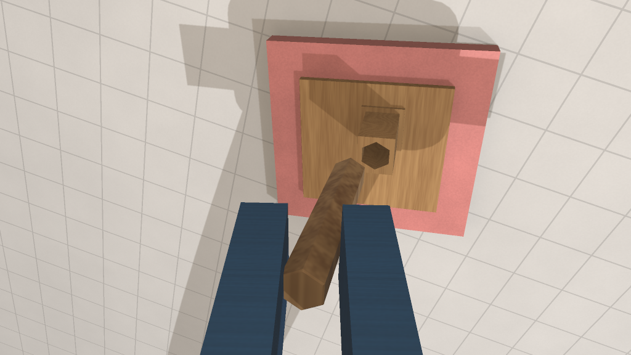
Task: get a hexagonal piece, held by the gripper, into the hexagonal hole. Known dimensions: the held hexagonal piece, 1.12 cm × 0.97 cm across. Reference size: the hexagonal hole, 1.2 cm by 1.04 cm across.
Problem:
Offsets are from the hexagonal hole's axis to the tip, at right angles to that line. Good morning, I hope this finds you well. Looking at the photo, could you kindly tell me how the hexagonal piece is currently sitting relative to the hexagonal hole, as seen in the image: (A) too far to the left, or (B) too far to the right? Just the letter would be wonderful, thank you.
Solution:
A
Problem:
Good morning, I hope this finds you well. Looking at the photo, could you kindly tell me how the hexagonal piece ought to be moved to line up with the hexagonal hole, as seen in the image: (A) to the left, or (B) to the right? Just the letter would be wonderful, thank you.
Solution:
B
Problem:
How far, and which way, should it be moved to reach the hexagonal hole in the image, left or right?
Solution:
7.2 mm right
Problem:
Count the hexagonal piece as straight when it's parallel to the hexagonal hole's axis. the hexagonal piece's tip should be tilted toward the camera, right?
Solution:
yes
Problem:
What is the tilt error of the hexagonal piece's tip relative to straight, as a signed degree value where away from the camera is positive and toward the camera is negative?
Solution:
+6.0°
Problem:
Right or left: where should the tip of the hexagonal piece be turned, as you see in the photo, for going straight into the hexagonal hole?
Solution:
left
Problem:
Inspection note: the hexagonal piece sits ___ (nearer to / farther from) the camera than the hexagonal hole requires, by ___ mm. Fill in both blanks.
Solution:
Nearer to, 5.5 mm
